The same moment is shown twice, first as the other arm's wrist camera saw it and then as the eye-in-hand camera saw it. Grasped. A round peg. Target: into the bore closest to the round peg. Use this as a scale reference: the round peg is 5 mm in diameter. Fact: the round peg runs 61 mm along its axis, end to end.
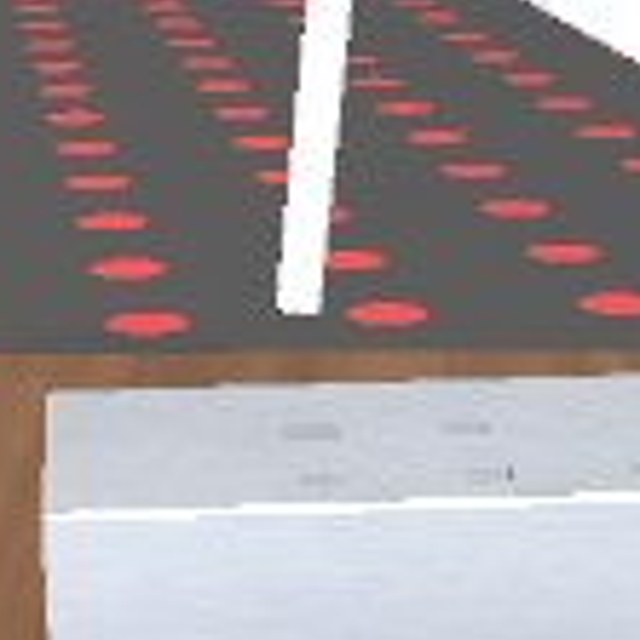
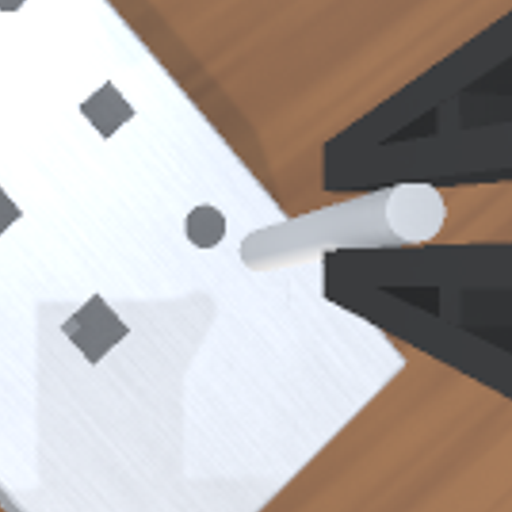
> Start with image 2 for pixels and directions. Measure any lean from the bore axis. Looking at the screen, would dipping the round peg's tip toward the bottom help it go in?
No
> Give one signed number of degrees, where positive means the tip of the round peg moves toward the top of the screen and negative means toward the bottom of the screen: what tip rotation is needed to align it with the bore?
2
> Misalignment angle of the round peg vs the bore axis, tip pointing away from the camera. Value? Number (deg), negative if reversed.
8
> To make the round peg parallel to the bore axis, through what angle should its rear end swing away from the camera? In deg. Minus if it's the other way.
8
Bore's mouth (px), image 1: [324, 479]
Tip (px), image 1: [297, 309]
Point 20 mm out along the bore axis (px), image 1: [323, 317]
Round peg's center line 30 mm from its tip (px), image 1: [324, 51]
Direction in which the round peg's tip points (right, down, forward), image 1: [-0.11, 0.96, 0.24]
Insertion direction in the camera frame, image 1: [0.00, 0.94, 0.35]
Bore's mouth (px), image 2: [205, 226]
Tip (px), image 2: [260, 251]
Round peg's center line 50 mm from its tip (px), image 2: [378, 220]
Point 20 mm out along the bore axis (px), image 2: [258, 219]
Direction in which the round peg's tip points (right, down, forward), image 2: [-0.17, 0.04, 0.99]
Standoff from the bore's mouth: 20.4 mm
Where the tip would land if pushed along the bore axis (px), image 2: [205, 255]
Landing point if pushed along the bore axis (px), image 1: [299, 474]
